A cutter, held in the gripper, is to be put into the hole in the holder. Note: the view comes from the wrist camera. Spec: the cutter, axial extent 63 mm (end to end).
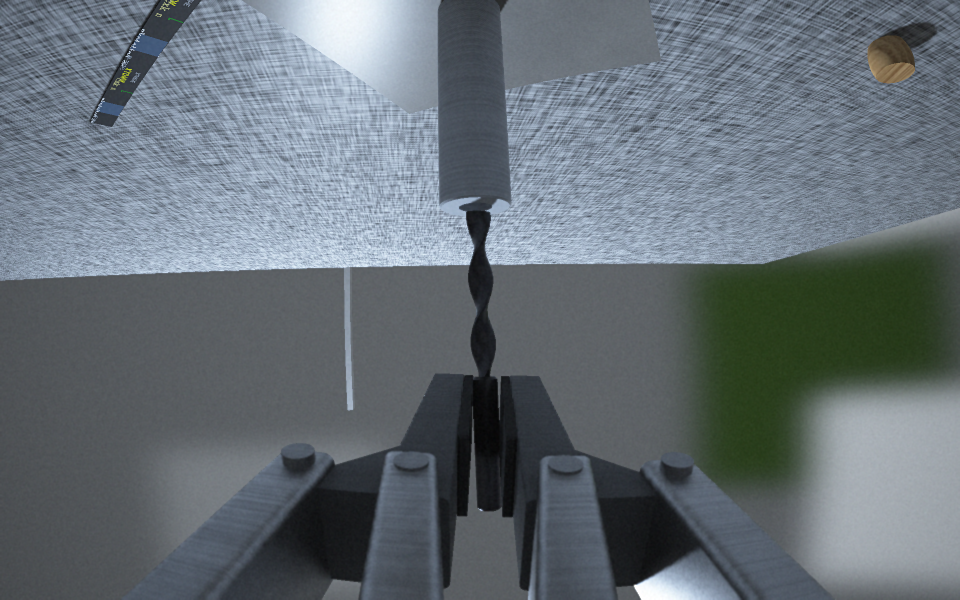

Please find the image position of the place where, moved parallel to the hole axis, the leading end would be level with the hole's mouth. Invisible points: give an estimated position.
(478, 206)
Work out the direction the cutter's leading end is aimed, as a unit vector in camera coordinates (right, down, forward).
[-0.04, -0.99, 0.11]
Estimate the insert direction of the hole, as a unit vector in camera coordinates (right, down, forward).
[-0.04, -0.99, 0.11]
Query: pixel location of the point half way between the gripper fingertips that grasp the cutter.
(486, 408)
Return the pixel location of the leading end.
(478, 212)
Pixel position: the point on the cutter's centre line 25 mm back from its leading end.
(482, 329)
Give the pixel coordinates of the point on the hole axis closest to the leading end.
(475, 212)
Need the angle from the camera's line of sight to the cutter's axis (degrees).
74
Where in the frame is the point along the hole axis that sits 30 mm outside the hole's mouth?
(480, 347)
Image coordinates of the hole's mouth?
(475, 207)
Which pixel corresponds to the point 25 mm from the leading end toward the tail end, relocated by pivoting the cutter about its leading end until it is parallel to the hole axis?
(482, 329)
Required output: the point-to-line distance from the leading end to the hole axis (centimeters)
0.1
